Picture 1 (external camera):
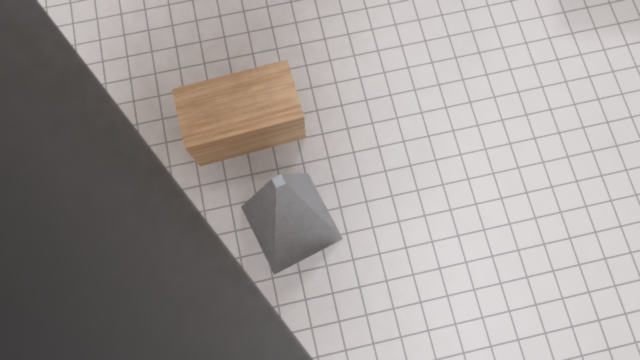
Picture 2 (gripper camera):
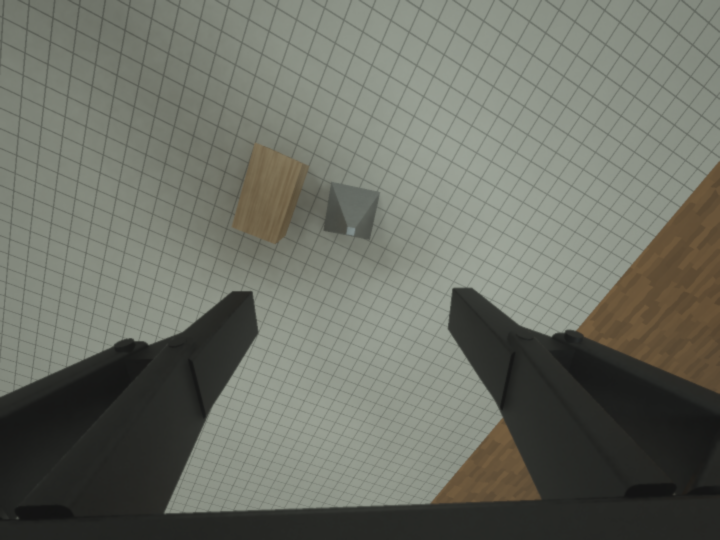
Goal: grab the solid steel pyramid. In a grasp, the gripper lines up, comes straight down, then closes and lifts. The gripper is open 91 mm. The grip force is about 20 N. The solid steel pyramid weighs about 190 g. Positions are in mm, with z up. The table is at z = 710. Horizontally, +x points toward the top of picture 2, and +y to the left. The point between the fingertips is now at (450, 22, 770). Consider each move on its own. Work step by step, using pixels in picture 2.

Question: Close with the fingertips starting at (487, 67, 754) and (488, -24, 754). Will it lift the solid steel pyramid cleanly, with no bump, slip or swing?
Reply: Open fingertips: (257, 226) and (447, 224)
Their height above the table: 44 mm
Way in: clear.
The fingers overlap it by 23 mm from their tips.
Width at the pads: 14 mm
Once gripped, the pads press on it about 15° from head-on.
Weight: about 190 g
Center of mass: (351, 215), 0 mm horizontally from the middle of where it's gripped
The pads can hold that.
Answer: Yes

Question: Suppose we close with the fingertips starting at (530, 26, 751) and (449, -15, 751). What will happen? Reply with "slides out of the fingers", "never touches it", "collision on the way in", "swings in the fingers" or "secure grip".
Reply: Open fingertips: (341, 128) and (422, 295)
Their height above the table: 41 mm
Way in: clear.
The fingers overlap it by 18 mm from their tips.
They meet a corner or a slope.
That's too steep for friction to hold.
Answer: slides out of the fingers

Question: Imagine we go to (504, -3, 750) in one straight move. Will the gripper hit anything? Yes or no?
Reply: Path of the gripper's tip: (353, 311) to (404, 190)
Height above the table: 60 mm to 40 mm
Nothing is in the way.
Answer: No

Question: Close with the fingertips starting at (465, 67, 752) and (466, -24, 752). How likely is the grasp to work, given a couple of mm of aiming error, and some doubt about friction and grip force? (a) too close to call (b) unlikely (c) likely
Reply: Open fingertips: (265, 268) and (442, 266)
Their height above the table: 42 mm
Way in: clear.
Between the pads: nothing. They close 5 mm to the side of it.
Answer: b

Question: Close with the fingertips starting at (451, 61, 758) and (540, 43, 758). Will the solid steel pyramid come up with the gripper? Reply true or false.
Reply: Open fingertips: (277, 299) and (300, 97)
Their height above the table: 48 mm
Way in: clear.
Between the pads: nothing. They close 13 mm to the side of it.
Answer: false

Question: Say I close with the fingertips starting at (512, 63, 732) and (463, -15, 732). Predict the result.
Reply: Open fingertips: (275, 173) and (414, 260)
Their height above the table: 22 mm
Way in: a finger hits the wooden block at (263, 191).
Answer: A finger hits the wooden block on the way in.
